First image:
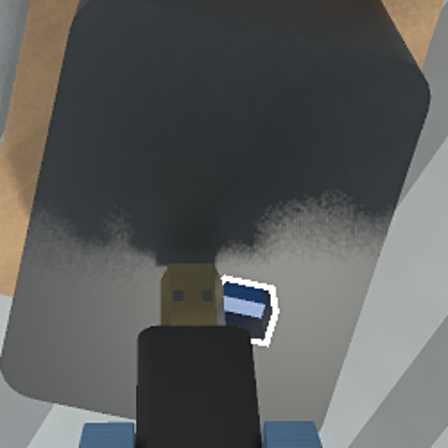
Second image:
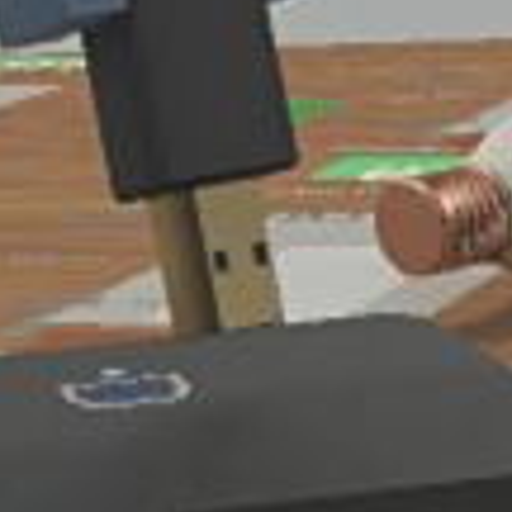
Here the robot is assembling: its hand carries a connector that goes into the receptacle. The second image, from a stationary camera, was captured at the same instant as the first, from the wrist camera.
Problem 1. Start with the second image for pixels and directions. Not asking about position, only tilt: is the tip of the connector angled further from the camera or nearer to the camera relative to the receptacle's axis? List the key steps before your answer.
If it were straight, the connector would be seen about 79° from end-on
It's seen about 90° from end-on
Its rear end leans 90 - 79 = 11° further from the camera, so its tip points nearer to the camera
Answer: Nearer
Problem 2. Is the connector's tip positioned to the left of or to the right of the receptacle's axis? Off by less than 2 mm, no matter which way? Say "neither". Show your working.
Tip at x=236, y=331, receptacle at x=128, y=392
Gap along the axis ≈ 5.3 mm
Pushed straight in, it lands at x=241, y=395
Its miss has a component of 112.7 px to the right
Scale that way ≈ 12.17 px/mm
Offset = 112.7 / 12.17 = 9.3 mm
Answer: Right
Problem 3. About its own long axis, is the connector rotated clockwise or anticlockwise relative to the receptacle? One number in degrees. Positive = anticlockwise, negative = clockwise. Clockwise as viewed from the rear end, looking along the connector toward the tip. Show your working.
Across its tip, its midline runs from x=192, y=340 to x=280, y=322
Matched to the receptacle, that would run from x=189, y=340 to x=284, y=321
So it's rolled about 13° anticlockwise
Answer: 13
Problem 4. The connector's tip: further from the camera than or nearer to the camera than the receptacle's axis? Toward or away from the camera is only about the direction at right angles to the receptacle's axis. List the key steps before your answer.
The second image: tip at x=236, y=331, receptacle at x=128, y=392
The first image: tip at x=191, y=282, receptacle at x=240, y=310
Let g be the gap along the axis, d the offset away from the second image's camera, and s the offset to the right in the second image
s ≈ 9.3 mm
In the second image it looks 4.3 mm out along the axis: 0.98 g + 0.22 d = 4.3
In the first image it looks -3.8 mm out along the axis: 0.56 g + 0.73 d - 0.4 s = -3.8
Solving: g = 5.3 mm, d = -4.2 mm
Answer: Nearer
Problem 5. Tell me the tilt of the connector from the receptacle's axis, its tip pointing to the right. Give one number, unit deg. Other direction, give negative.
7
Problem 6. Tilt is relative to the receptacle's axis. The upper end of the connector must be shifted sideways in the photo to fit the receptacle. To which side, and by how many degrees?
Right, 7°
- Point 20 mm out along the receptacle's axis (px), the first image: x=247, y=407
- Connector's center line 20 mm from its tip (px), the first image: x=196, y=413
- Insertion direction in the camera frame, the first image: [0.03, -0.31, 0.95]
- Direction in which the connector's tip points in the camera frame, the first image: [0.00, -0.52, 0.85]
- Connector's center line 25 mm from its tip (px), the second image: x=175, y=31
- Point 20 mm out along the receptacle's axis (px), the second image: x=109, y=154
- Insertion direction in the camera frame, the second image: [0.08, 0.99, 0.09]
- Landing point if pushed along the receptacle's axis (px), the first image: x=191, y=260
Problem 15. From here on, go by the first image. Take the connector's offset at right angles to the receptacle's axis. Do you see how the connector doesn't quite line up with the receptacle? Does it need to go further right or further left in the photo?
It needs to go further right.
